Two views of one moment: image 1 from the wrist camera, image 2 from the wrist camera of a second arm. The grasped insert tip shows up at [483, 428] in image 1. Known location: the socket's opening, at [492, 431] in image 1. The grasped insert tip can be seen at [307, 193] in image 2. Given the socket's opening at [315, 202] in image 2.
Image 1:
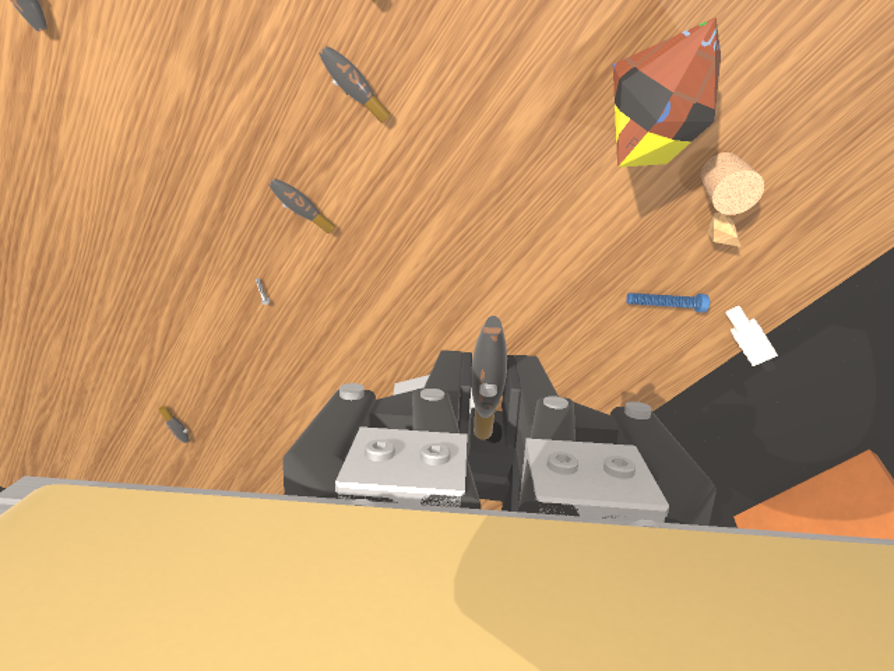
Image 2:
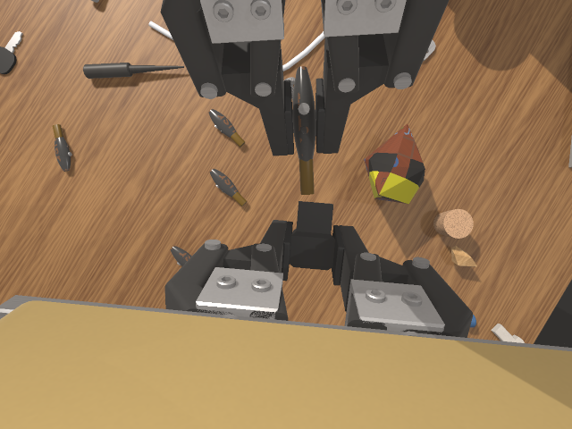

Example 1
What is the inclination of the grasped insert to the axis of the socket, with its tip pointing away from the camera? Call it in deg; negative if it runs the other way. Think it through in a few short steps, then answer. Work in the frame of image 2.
Tip at [307, 193]
30 mm back along its center line: [303, 111]
If it were straight, that would be at [314, 113]
The difference has a component of 2.3 px closer to the camera
At about 0.66 px/mm, that's 2.3 / 0.66 = 3.5 mm
Its tail end leans asin(3.5 / 30) = 7° that way, so its tip points farther from the camera
=> 7
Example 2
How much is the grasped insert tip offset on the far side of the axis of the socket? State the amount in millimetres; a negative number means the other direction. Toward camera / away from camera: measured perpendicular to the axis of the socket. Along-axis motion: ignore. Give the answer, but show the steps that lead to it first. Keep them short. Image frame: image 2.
Image 2: tip at [307, 193], socket at [315, 202]
Image 1: tip at [483, 428], socket at [492, 431]
Let g be the gap along the axis, d the offset away from image 2's camera, and s the offset to the right in image 2
s ≈ -3.2 mm
In image 2 it looks 3.0 mm out along the axis: 1.0 g + 0.01 d = 3.0
In image 1 it looks 0.0 mm out along the axis: 0.59 g + 0.79 d + 0.19 s = 0.0
Solving: g = 3.0 mm, d = -1.5 mm
=> -1.5
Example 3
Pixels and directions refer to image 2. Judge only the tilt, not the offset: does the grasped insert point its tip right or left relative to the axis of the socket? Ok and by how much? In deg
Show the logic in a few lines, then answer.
Tip at [307, 193]
30 mm back along its center line: [303, 111]
If it were straight, that would be at [314, 113]
The difference has a component of 10.2 px left
At about 2.73 px/mm, that's 10.2 / 2.73 = 3.7 mm
Its tail end leans asin(3.7 / 30) = 7° that way, so its tip points right
=> 7 degrees right
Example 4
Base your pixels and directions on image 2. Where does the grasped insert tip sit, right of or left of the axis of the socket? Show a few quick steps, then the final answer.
Tip at [307, 193], socket at [315, 202]
Gap along the axis ≈ 3.0 mm
Pushed straight in, it lands at [306, 201]
Its miss has a component of 8.5 px left
Scale that way ≈ 2.65 px/mm
Offset = 8.5 / 2.65 = 3.2 mm
=> Left
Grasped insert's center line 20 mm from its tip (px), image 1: [487, 389]
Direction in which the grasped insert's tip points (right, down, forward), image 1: [0.00, 0.62, 0.79]
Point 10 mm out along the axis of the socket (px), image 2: [317, 176]
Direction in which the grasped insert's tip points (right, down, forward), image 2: [0.05, 0.99, 0.16]
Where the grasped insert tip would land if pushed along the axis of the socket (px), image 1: [481, 434]
